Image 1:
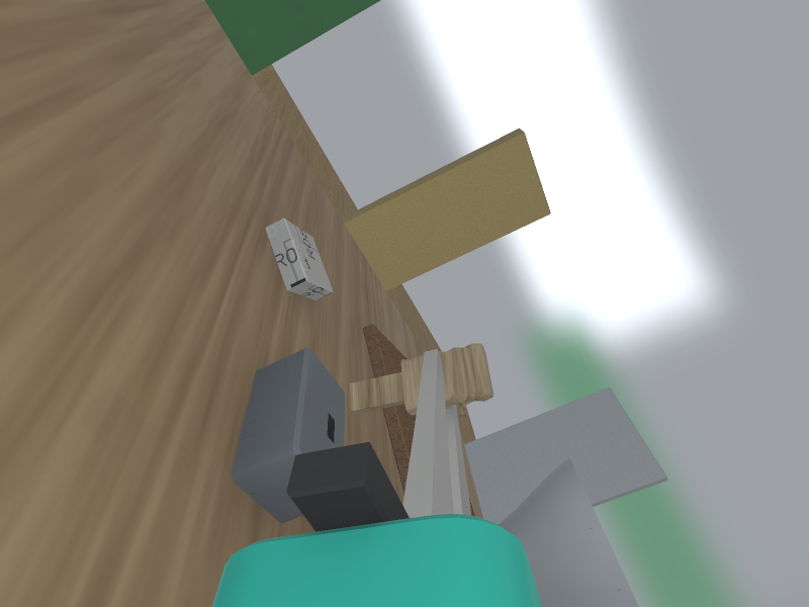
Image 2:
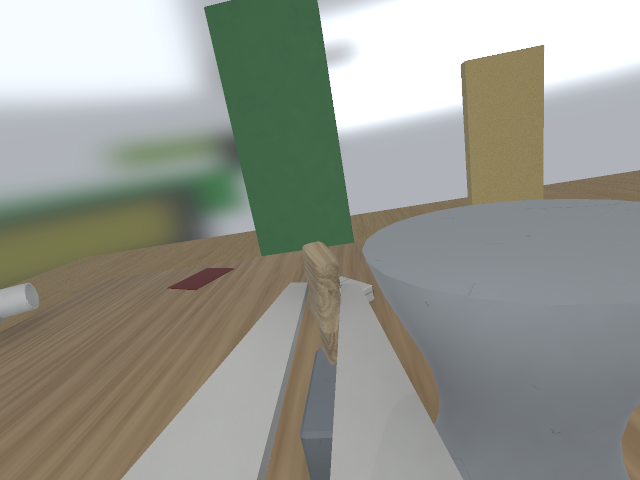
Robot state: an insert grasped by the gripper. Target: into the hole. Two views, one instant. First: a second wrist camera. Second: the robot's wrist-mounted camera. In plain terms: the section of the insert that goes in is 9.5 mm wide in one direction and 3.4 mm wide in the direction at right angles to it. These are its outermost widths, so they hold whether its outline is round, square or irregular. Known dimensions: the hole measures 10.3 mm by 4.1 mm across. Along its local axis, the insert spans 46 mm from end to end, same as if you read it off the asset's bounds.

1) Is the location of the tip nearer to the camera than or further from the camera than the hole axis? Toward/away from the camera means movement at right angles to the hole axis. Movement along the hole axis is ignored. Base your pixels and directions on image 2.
further
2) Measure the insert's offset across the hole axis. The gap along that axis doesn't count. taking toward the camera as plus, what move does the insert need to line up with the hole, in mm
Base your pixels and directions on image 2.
+2.6 mm
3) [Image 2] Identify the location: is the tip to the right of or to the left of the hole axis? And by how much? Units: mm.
left, 6.4 mm
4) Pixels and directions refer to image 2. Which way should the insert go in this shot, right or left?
It should go right.
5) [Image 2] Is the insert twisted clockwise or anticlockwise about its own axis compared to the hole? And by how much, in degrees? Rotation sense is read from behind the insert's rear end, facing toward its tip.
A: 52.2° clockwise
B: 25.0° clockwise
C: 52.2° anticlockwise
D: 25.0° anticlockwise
D
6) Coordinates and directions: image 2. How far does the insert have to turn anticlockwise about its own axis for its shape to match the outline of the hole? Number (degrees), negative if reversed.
-25.0
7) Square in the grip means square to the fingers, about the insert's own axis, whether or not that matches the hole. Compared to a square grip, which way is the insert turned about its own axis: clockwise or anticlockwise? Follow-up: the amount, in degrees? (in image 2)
anticlockwise, 25.4°
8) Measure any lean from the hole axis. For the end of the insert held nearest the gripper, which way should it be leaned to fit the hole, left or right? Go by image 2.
left
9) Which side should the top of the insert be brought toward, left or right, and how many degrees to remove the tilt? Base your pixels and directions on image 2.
Left, 3.5°
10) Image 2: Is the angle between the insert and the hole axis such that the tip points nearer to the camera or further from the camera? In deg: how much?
further, 10.7°
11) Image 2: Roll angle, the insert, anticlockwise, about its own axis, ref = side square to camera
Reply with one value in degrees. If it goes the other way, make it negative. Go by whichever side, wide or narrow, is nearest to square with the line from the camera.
+16.9
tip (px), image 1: [352, 398]
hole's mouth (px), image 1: [331, 427]
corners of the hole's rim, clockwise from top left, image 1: [328, 413], [334, 420], [333, 443], [327, 435]
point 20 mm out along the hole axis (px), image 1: [383, 405]
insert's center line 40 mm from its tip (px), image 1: [468, 373]
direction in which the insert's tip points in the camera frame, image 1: [-0.93, 0.24, 0.26]
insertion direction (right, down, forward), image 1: [-0.90, 0.41, 0.17]
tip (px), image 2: [330, 355]
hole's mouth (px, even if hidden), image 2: [352, 383]
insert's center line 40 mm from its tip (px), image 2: [320, 267]
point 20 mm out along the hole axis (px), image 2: [344, 339]
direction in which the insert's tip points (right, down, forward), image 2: [0.10, 0.90, 0.42]
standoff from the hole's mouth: 12.1 mm
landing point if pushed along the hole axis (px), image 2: [335, 381]
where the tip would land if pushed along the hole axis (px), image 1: [320, 412]
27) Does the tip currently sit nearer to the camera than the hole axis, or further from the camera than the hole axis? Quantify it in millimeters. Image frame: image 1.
nearer, 3.3 mm
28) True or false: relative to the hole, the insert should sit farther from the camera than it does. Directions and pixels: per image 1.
True
